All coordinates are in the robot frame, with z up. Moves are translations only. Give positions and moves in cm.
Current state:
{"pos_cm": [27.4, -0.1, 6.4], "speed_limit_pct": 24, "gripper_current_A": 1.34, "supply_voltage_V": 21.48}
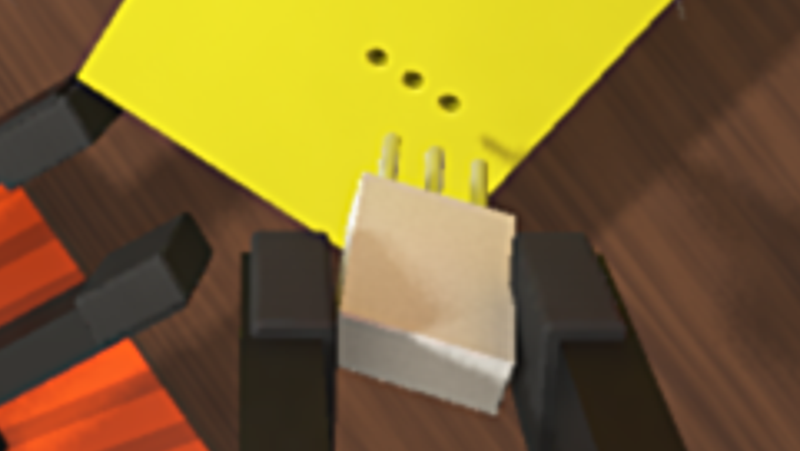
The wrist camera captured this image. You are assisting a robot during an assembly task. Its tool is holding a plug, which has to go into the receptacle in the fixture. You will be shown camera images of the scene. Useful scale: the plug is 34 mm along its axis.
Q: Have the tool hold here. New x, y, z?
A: [27.4, -0.1, 6.4]

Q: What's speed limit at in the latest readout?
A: 24%
